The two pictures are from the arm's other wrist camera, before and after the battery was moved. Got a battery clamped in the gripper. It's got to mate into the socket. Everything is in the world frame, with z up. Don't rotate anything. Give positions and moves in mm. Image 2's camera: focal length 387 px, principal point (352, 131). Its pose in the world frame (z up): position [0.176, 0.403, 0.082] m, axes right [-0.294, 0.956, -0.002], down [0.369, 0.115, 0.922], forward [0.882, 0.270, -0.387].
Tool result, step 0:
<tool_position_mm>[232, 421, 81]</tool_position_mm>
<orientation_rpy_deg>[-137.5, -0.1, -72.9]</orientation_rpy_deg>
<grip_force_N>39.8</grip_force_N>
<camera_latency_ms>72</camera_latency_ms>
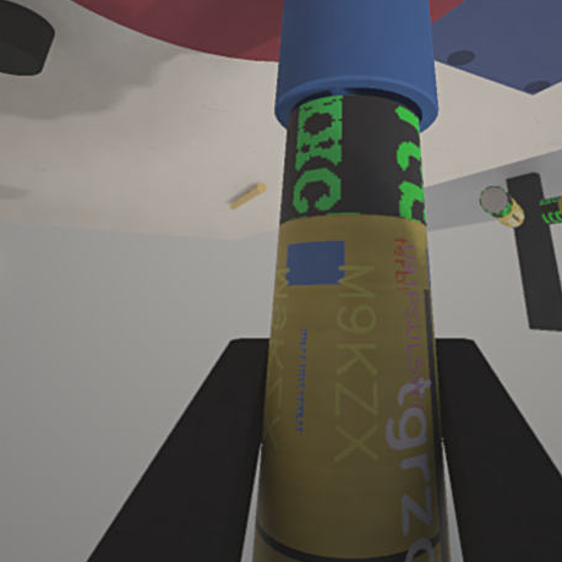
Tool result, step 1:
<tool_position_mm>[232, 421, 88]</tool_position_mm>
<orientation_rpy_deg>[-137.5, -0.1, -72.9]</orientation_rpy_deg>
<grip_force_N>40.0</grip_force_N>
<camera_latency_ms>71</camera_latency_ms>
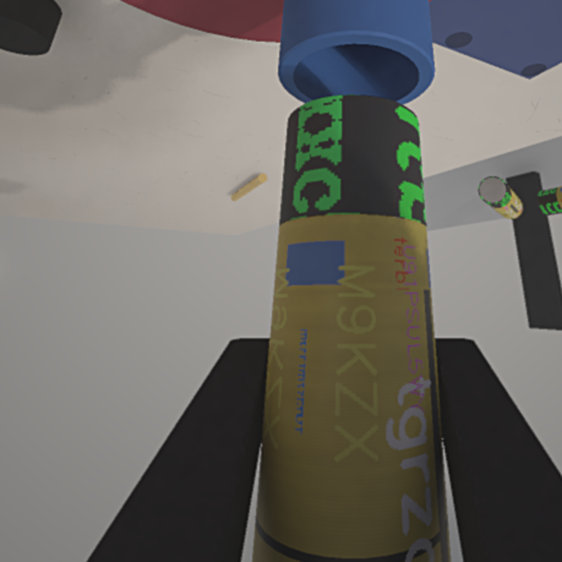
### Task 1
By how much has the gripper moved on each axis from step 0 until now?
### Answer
[0, 0, 7]

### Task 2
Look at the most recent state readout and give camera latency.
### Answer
71 ms

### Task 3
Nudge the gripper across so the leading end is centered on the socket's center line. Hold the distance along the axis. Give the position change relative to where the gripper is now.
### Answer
[2, 1, 0]
